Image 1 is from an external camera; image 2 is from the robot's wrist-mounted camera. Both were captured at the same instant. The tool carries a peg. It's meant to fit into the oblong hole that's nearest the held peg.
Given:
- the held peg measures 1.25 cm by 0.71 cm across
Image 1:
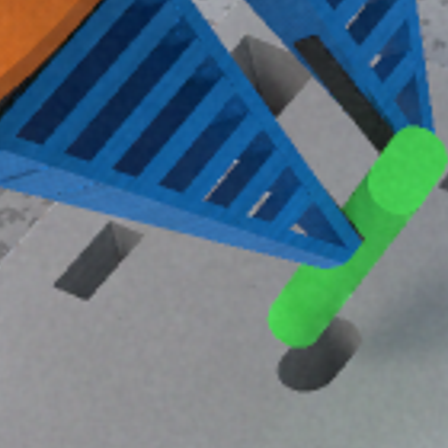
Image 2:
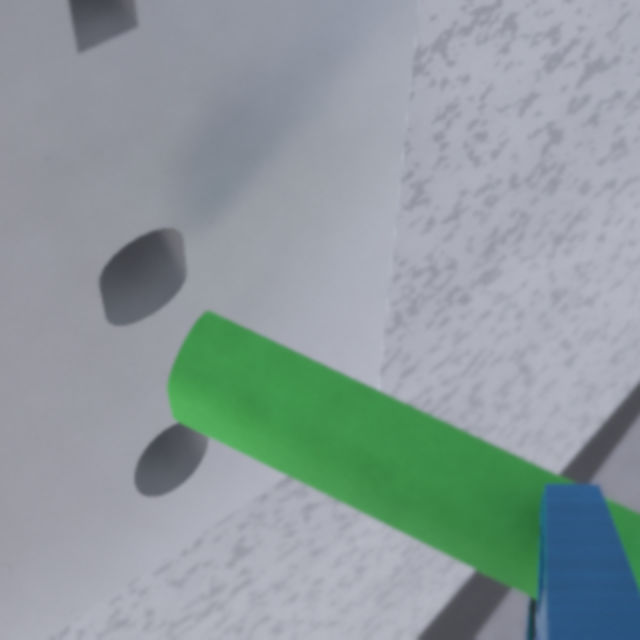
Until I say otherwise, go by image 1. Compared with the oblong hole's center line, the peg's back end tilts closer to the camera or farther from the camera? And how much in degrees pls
closer, 24°

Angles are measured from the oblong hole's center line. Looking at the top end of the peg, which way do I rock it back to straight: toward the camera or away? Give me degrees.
Away from the camera, 24°

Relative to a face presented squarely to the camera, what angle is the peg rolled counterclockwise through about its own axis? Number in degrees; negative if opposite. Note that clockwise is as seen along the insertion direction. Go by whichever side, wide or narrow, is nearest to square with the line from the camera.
2

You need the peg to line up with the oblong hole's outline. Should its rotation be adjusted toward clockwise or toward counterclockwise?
It should be adjusted toward clockwise.

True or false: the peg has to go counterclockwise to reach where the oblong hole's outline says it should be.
False.

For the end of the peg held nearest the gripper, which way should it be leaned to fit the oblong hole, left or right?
left

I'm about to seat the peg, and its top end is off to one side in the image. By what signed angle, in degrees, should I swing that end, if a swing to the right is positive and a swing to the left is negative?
-21°
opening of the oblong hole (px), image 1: [319, 354]
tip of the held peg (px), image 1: [305, 306]
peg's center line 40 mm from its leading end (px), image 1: [398, 182]
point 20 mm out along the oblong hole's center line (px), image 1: [294, 250]
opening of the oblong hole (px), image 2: [144, 278]
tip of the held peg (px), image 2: [192, 365]
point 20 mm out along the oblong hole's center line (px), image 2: [261, 471]
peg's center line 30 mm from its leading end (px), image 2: [528, 528]
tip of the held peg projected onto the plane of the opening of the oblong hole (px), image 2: [140, 280]
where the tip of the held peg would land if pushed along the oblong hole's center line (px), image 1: [316, 353]
